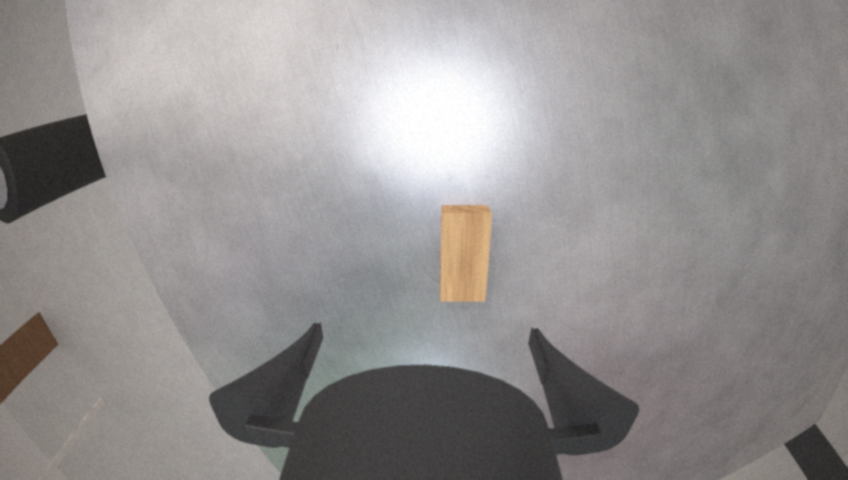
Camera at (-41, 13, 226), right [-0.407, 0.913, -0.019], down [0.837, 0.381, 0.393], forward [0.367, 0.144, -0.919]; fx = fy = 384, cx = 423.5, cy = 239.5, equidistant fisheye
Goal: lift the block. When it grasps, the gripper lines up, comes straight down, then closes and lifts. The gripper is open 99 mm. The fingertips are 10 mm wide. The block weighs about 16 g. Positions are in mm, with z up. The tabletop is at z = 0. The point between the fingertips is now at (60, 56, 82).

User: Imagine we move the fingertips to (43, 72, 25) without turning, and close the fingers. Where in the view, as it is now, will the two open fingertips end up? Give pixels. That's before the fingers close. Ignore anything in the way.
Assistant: (380, 262) and (545, 266)

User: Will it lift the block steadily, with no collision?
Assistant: No.

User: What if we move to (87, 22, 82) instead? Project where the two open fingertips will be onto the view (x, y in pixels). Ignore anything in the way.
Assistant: (250, 341) and (441, 354)

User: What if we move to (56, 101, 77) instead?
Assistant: (411, 350) and (598, 348)

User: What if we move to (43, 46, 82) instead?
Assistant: (312, 295) and (530, 301)
